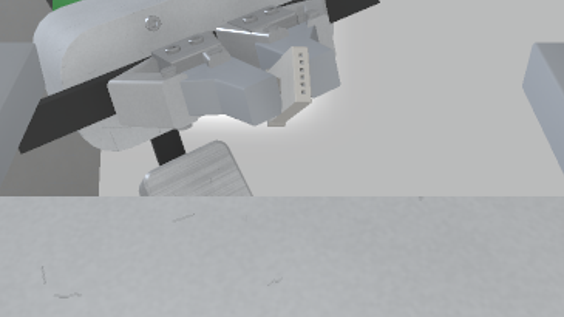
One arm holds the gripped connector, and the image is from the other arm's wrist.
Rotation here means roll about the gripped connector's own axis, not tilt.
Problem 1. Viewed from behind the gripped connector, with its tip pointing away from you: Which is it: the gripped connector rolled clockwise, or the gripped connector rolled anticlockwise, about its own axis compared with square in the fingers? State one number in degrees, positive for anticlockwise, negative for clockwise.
25.5

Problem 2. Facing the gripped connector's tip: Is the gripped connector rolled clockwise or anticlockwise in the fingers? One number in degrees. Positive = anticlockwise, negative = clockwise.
-25.5

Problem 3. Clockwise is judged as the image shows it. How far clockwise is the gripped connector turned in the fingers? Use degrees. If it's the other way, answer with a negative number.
25.5
